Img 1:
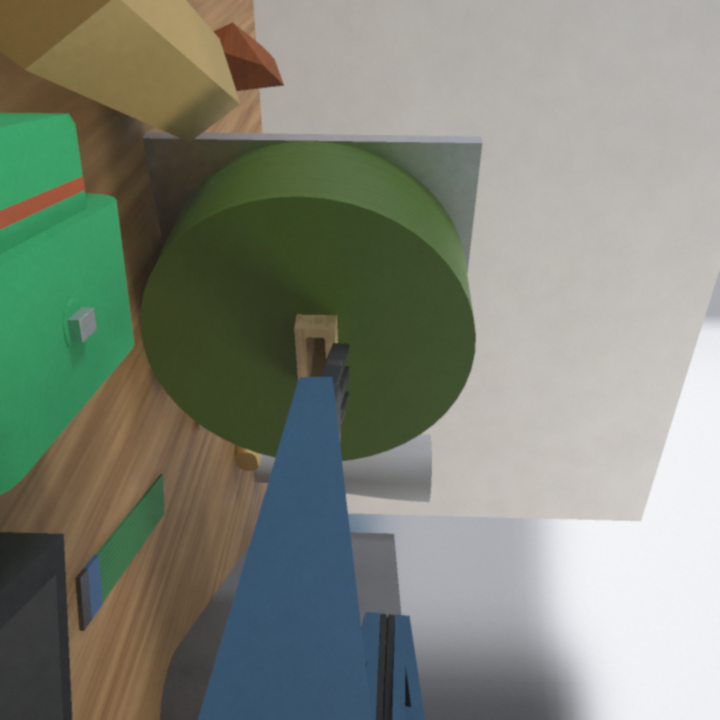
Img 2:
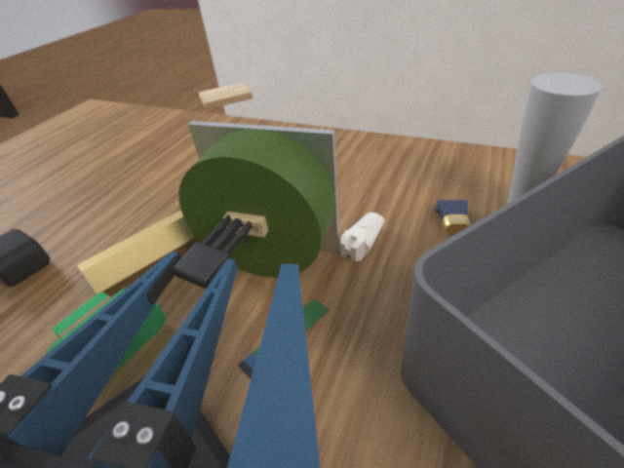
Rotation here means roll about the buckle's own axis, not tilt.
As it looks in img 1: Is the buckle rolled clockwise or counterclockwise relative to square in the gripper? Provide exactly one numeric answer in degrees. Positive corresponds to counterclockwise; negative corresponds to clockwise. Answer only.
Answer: +1
